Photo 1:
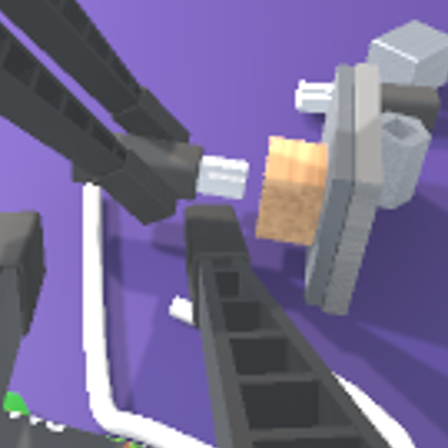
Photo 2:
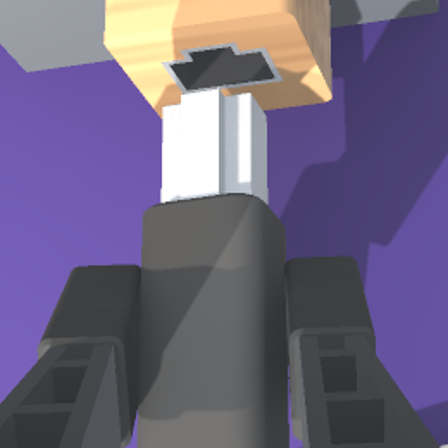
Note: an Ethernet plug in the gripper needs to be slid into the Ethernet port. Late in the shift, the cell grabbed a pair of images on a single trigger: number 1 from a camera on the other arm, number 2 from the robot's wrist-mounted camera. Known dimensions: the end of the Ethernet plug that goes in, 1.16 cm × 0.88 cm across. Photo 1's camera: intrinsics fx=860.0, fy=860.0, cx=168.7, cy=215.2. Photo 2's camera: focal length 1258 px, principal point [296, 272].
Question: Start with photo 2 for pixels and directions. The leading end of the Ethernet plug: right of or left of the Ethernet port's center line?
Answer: Left
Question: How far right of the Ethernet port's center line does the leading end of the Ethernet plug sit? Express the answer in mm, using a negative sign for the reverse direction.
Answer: -0.9
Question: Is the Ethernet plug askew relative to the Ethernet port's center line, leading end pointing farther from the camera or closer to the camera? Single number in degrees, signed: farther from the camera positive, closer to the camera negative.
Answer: 0
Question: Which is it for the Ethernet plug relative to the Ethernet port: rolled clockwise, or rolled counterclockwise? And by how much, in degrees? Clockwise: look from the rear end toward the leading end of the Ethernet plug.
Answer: Counterclockwise, 2°
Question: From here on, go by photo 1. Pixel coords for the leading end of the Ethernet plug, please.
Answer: [246, 180]
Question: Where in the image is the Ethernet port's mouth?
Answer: [263, 186]
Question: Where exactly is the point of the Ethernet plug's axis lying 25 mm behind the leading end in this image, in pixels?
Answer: [168, 168]
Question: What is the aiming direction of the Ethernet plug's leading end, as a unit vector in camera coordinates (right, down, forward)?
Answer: [0.98, 0.16, -0.08]
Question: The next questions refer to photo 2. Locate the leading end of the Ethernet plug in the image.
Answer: [215, 109]
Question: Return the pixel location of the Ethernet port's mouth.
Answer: [222, 71]
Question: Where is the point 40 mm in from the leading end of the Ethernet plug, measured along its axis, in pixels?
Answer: [214, 416]
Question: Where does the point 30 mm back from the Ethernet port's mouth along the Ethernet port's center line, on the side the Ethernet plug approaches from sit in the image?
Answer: [221, 290]
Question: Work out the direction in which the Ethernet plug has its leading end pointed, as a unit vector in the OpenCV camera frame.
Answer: [-0.02, -0.94, 0.35]
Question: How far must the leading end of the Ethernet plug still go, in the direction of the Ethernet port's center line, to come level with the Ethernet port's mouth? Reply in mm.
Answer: 5.6 mm
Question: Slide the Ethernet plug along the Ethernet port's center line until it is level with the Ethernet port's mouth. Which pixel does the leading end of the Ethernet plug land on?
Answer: [215, 70]
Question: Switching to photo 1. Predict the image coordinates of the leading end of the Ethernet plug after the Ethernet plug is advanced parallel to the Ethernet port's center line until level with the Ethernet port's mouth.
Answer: [263, 183]
